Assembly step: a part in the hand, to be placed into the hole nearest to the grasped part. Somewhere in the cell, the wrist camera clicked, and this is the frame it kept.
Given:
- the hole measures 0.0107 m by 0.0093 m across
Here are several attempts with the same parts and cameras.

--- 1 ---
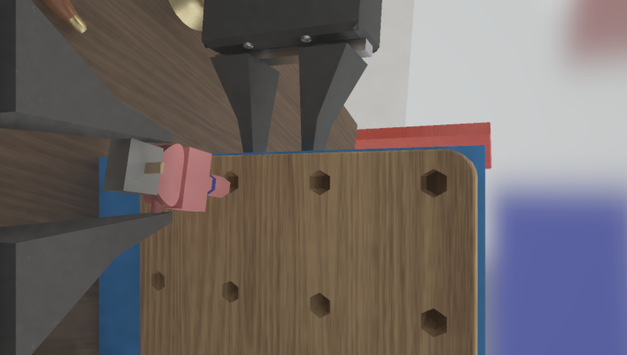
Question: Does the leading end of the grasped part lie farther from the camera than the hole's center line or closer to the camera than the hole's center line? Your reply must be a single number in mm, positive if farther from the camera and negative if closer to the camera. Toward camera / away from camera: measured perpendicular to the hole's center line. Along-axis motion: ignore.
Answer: -2.1
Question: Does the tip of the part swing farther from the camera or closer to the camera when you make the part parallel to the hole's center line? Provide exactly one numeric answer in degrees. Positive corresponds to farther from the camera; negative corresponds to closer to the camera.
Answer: 3
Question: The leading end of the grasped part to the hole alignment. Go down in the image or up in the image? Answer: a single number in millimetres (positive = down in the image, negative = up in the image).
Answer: -2.5
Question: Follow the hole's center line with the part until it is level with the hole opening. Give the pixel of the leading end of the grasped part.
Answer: (233, 187)

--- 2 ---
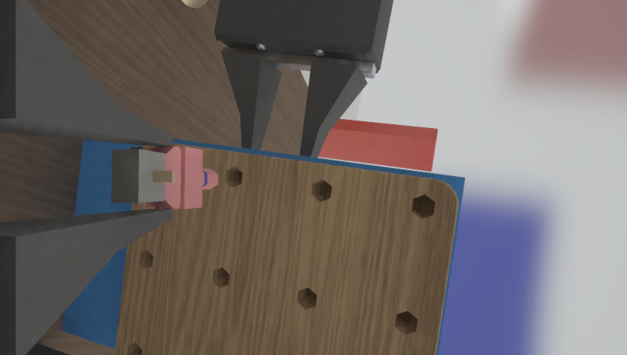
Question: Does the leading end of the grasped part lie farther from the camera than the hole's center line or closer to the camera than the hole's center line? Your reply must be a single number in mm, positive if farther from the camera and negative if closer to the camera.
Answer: 1.7
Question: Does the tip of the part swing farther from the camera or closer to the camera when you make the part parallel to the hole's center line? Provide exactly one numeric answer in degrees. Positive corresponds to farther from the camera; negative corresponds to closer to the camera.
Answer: -1
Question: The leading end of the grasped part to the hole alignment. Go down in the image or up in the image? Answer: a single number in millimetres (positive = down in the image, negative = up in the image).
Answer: -1.0
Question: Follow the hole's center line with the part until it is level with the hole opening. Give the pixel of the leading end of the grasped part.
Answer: (230, 179)

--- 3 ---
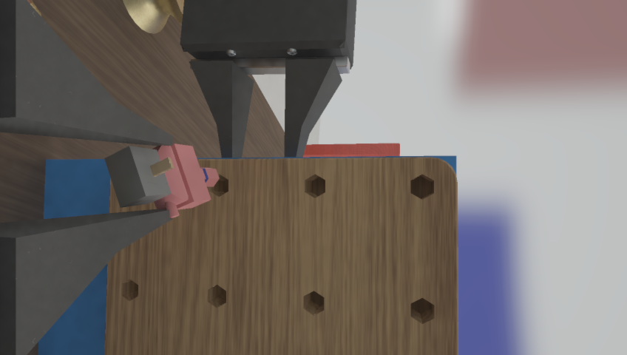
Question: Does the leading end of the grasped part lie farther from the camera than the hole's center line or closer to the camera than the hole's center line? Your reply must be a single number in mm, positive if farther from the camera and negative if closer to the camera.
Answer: 1.4
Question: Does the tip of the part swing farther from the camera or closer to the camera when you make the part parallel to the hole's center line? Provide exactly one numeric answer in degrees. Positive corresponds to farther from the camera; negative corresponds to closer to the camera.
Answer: 4
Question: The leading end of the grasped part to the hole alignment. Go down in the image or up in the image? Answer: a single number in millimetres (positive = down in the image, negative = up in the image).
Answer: 3.6
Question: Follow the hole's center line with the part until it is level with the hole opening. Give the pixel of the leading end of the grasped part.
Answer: (217, 177)

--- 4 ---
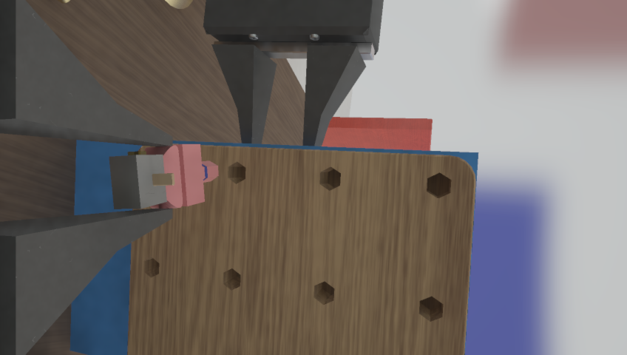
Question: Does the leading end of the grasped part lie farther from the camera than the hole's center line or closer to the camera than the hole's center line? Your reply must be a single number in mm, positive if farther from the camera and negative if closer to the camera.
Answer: 7.1
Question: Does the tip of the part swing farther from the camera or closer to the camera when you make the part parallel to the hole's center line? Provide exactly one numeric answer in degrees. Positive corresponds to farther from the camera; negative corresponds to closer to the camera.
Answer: 0
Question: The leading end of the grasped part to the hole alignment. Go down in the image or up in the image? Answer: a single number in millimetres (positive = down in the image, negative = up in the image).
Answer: 1.0
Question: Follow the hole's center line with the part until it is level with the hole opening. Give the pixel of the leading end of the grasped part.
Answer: (223, 170)

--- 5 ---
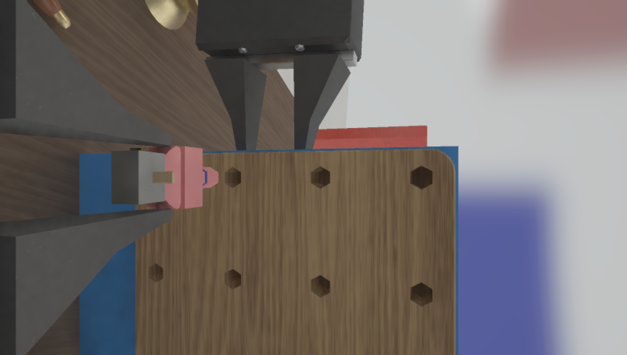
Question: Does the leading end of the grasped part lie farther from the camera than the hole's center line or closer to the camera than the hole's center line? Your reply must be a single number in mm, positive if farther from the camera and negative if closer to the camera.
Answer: 0.0
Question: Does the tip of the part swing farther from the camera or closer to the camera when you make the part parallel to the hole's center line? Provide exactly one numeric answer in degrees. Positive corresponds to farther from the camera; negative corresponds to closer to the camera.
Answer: 0
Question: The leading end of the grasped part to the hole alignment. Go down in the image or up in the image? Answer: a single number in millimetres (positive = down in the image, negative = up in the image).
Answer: 0.0
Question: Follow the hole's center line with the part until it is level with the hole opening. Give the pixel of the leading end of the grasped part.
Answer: (232, 177)

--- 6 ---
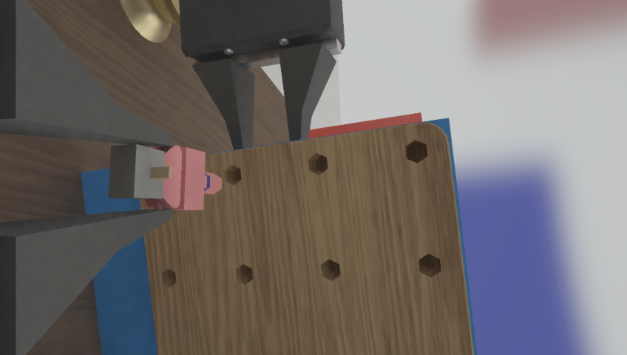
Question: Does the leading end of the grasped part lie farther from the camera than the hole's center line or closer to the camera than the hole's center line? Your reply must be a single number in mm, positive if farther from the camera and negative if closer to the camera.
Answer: -3.4
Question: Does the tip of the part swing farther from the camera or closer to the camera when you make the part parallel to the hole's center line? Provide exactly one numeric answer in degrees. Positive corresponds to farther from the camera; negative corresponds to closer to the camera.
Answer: 3
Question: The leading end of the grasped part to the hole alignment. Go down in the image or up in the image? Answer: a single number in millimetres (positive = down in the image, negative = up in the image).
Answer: -3.7
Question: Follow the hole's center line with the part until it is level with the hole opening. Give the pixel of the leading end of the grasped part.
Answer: (239, 181)

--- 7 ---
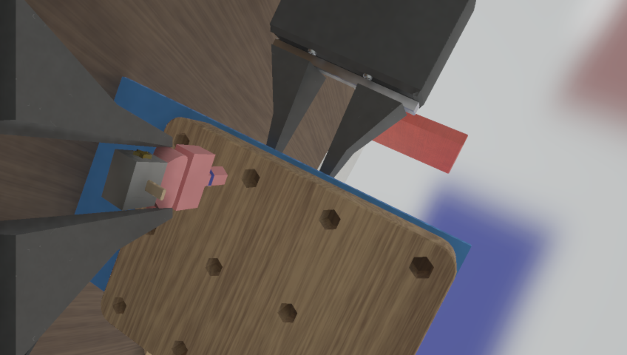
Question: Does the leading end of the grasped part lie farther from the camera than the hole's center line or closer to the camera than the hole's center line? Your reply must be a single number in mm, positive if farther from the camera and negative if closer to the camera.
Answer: 2.9
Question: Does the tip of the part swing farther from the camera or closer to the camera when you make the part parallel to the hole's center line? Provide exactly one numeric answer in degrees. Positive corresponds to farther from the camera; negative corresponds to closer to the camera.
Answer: 6
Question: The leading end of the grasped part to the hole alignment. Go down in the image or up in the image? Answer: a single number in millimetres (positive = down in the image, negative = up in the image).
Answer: 1.3
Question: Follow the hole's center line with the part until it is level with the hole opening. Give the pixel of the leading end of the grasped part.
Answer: (245, 175)

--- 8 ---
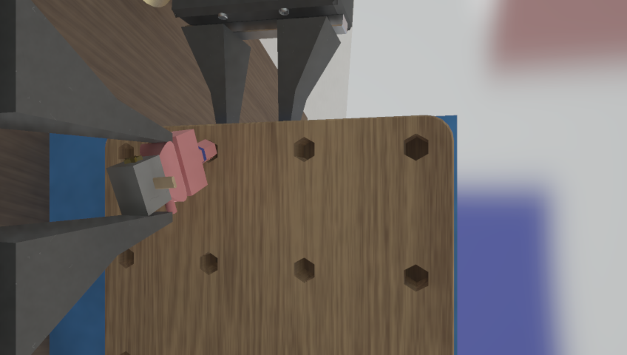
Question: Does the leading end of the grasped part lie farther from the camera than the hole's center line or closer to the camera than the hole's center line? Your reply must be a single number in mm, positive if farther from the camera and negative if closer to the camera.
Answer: -1.5
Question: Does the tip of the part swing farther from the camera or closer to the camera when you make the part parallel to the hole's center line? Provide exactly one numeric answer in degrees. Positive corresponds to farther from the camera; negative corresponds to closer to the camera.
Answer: -3
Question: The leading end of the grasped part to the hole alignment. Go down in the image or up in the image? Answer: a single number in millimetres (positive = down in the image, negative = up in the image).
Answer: 1.1
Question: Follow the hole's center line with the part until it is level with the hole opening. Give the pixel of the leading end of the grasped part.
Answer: (211, 149)
